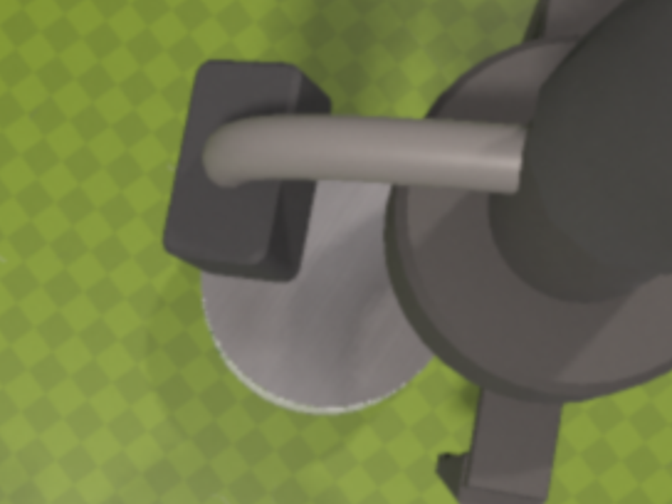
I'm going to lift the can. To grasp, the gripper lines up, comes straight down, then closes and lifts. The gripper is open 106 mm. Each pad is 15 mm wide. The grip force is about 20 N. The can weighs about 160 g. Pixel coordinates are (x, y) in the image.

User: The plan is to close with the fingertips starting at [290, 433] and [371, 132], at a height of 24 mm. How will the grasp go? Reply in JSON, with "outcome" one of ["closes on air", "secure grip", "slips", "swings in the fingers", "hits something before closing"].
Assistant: {"outcome": "secure grip"}
